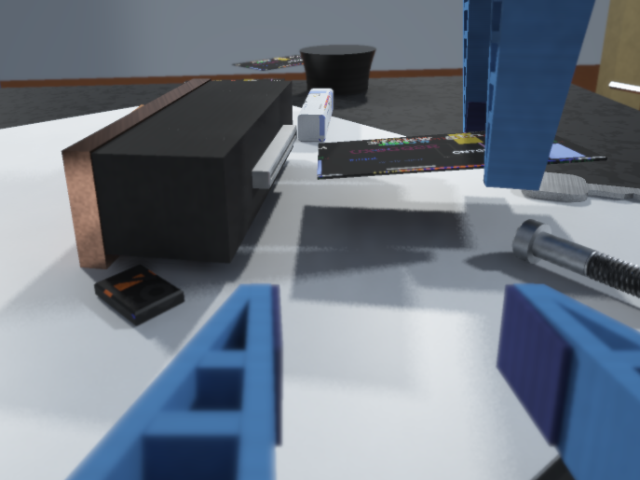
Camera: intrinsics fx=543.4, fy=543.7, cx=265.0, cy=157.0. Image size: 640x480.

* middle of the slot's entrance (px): (285, 152)
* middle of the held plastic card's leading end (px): (317, 159)
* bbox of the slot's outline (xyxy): [271, 131, 296, 180]
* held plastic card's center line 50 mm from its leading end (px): (459, 149)
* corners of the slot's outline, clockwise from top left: (296, 131), (296, 135), (271, 180), (271, 174)
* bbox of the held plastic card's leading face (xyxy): [317, 143, 318, 178]
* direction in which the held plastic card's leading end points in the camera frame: [-0.99, 0.07, 0.12]
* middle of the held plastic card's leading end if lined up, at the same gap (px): (320, 153)
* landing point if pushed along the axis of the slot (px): (281, 157)
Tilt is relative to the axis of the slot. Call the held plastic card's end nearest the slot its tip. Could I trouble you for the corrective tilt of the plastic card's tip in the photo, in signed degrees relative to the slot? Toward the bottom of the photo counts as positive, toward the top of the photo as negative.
-6°
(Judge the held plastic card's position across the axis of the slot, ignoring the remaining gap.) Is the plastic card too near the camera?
Yes
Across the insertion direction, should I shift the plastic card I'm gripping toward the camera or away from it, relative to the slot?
I should shift it away from the camera.
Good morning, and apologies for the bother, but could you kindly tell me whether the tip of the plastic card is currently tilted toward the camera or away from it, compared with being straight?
Toward
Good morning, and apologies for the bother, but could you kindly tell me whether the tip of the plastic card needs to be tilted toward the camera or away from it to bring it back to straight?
Away
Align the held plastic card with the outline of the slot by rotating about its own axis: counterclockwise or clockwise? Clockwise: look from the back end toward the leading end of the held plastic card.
counterclockwise
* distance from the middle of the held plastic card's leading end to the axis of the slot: 8 mm
